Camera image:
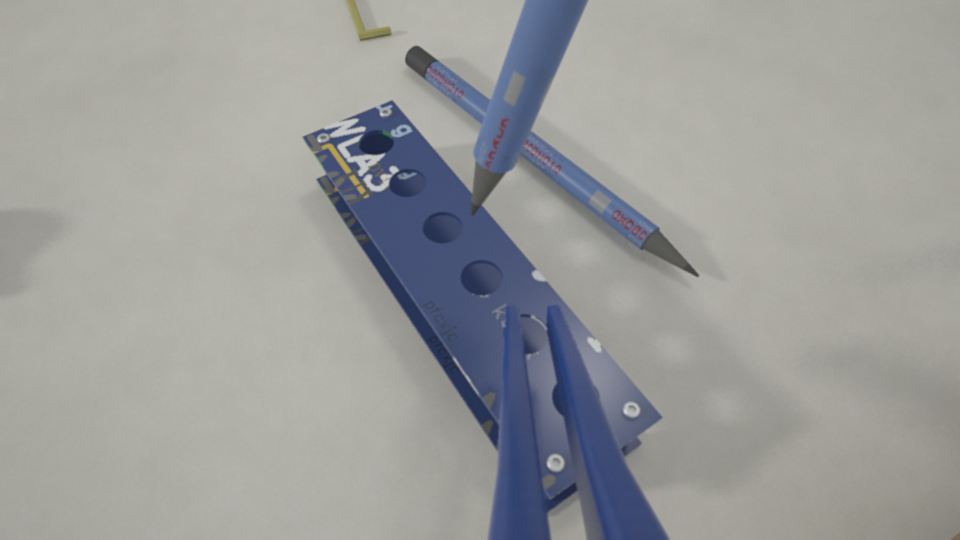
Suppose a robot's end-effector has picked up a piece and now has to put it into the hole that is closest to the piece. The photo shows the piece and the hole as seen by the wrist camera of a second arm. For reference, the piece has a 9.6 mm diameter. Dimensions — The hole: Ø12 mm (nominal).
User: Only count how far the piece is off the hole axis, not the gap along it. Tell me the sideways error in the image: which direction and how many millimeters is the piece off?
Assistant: Left, 2.6 mm
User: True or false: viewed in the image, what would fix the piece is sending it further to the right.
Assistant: True
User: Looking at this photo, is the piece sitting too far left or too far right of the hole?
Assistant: It's sitting too far left.
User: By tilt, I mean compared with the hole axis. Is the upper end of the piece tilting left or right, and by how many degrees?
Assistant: Right, 14 degrees
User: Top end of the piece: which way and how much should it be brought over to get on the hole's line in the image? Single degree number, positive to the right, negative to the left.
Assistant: -14°
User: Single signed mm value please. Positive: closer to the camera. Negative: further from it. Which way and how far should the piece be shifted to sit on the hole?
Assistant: -1.2
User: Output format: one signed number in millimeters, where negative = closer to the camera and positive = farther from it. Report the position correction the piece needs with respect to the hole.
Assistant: 1.2
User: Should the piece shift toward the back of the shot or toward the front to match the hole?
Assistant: Toward the back
